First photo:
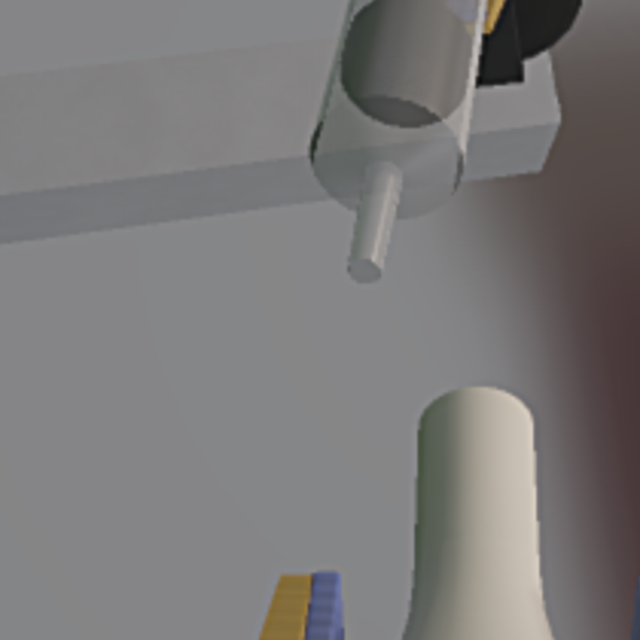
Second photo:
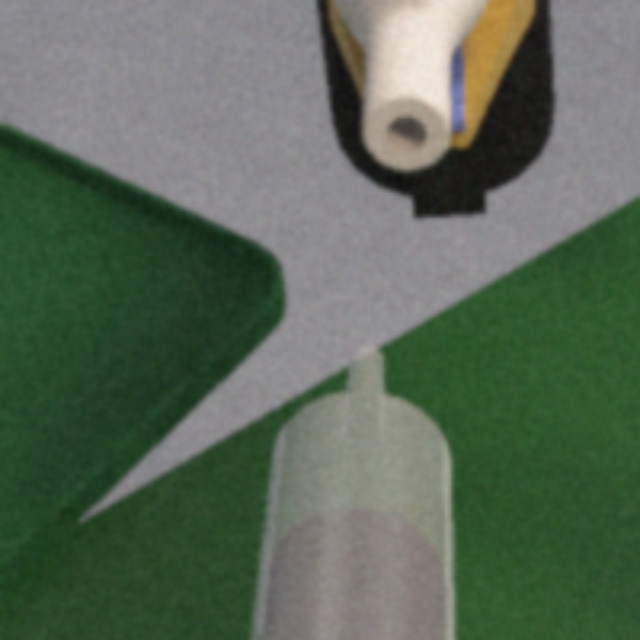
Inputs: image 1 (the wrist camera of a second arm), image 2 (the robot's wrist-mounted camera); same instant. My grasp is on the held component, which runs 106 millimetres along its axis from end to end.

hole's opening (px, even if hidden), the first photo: [475, 425]
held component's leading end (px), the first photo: [364, 271]
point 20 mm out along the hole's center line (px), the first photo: [474, 279]
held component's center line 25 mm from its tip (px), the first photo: [392, 129]
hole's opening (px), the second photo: [406, 134]
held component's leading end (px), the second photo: [366, 359]
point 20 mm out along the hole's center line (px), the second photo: [404, 230]
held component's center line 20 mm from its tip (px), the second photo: [361, 470]
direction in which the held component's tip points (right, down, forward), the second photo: [-0.03, -0.56, 0.83]
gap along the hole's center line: 27.0 mm
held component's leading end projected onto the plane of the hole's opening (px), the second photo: [373, 220]
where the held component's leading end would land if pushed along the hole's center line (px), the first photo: [349, 464]

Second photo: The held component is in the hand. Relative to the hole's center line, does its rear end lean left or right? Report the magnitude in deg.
0°

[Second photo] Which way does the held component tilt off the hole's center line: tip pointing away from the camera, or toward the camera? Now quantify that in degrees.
away, 5°

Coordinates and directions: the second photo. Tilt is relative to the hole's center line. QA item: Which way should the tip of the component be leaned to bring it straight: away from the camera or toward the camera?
The tip should be leaned 5° toward the camera.

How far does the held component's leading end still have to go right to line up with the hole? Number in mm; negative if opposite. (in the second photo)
3.4

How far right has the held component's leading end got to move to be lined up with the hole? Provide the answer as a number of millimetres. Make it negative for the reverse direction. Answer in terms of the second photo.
3.4

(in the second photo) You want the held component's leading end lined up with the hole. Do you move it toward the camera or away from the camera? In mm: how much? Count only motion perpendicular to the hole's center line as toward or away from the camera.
toward, 11.7 mm

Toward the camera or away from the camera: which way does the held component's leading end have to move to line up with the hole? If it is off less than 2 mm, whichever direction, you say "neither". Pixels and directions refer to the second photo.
toward

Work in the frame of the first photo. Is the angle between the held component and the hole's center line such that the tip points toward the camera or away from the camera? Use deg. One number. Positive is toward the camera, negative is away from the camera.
-1
